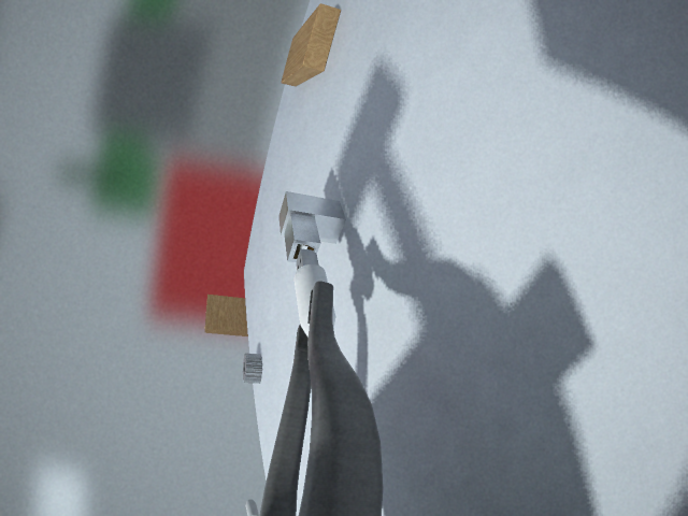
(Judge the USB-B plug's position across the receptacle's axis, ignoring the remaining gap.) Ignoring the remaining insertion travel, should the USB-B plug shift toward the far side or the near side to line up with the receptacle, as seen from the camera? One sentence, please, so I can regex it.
It should shift toward the far side.

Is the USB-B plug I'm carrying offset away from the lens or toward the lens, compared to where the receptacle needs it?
It's offset toward the lens.

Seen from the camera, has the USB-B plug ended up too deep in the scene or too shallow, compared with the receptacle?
Too shallow

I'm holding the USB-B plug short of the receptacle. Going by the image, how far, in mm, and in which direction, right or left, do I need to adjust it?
0.8 mm, left
